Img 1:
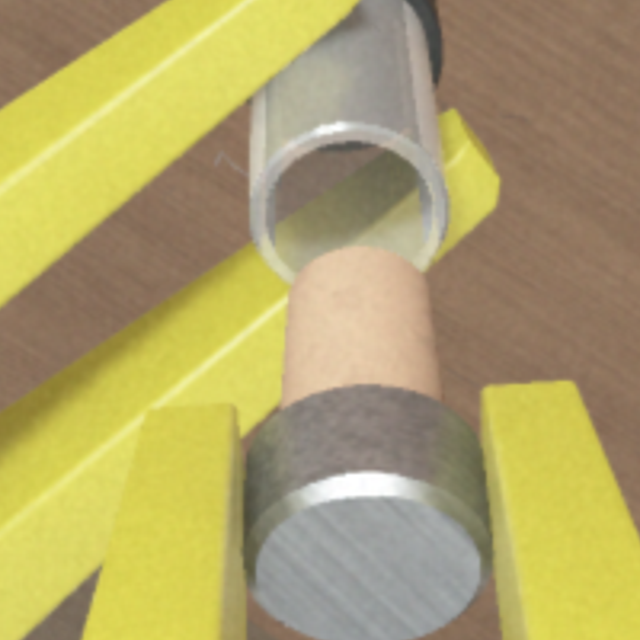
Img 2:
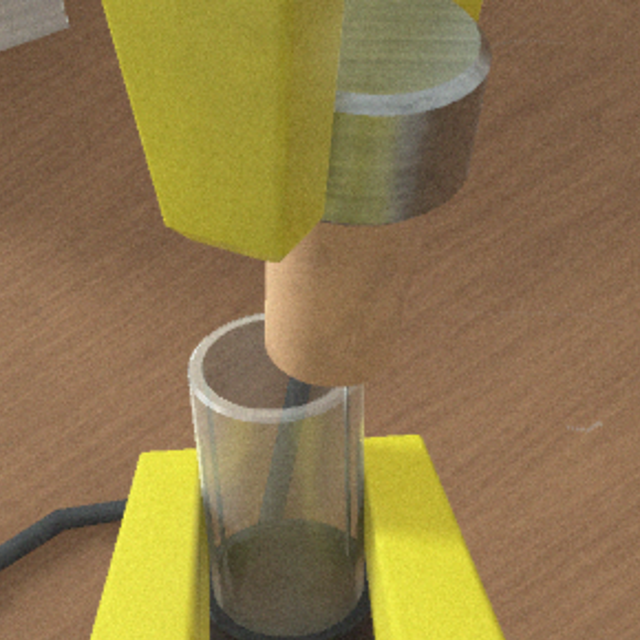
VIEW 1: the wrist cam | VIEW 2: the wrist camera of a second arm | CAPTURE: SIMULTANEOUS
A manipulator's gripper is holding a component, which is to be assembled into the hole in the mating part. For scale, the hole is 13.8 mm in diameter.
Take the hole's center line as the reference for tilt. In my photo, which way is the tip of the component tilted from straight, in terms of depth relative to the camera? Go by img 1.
Toward the camera

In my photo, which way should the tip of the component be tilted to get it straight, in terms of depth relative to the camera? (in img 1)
Away from the camera

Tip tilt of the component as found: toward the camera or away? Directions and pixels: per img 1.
As found, the tip is tilted 8° toward the camera.

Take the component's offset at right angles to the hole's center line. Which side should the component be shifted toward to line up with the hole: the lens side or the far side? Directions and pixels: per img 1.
the lens side

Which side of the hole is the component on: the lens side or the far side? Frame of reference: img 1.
the far side

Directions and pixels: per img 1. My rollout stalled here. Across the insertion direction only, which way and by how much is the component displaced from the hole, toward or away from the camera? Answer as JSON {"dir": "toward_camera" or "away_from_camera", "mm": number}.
{"dir": "away_from_camera", "mm": 5.8}
